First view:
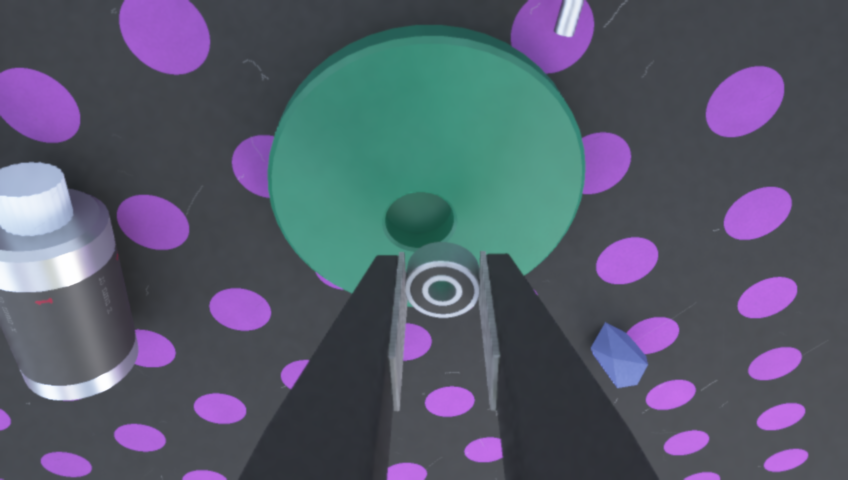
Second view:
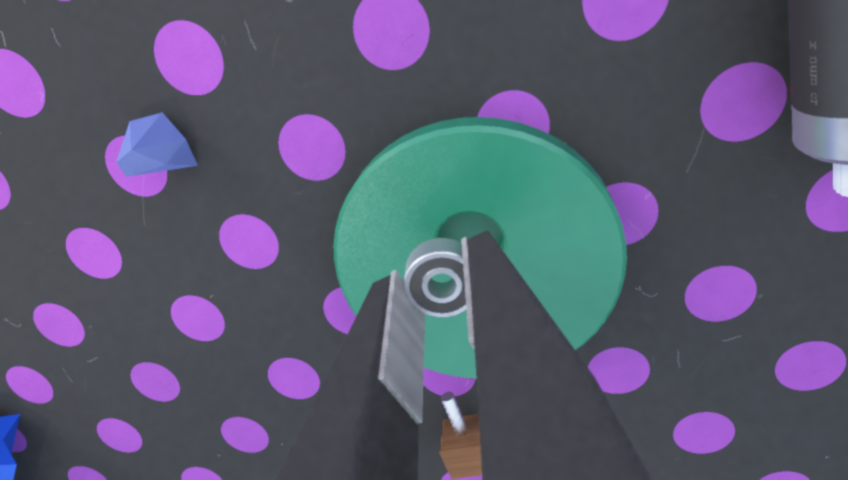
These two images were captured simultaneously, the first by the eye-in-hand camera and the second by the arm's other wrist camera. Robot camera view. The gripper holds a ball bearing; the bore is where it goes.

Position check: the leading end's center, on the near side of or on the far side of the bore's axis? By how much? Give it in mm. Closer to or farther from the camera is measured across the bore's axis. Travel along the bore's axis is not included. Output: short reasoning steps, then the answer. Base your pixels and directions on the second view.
The second view: leading end at (441, 270), bore at (470, 244)
The first view: leading end at (443, 270), bore at (419, 222)
Let g be the gap along the axis, d the offset away from the second view's camera, and s the offset to the right in the second view
s ≈ -6.9 mm
In the second view it looks 8.0 mm out along the axis: 0.48 g + 0.88 d + 0.04 s = 8.0
In the first view it looks 13.7 mm out along the axis: 0.59 g - 0.65 d - 0.48 s = 13.7
Solving: g = 17.5 mm, d = -0.1 mm
So: Near side, 0.1 mm

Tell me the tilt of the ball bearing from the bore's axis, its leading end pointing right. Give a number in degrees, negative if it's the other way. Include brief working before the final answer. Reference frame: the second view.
Leading end at (441, 270)
10 mm back along its center line: (441, 289)
If it were straight, that would be at (437, 290)
The difference has a component of 3.8 px right
At about 3.85 px/mm, that's 3.8 / 3.85 = 1.0 mm
Its rear end leans asin(1.0 / 10) = 6° that way, so its leading end points left
So: -6
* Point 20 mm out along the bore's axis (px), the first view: (422, 266)
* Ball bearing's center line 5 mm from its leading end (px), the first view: (442, 282)
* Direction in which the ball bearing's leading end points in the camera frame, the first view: [0.06, -0.60, 0.80]
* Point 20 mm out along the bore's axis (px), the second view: (465, 279)
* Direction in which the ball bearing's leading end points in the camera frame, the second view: [0.03, -0.44, 0.90]
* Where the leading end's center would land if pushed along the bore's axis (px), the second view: (447, 240)
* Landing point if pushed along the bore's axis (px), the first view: (438, 232)
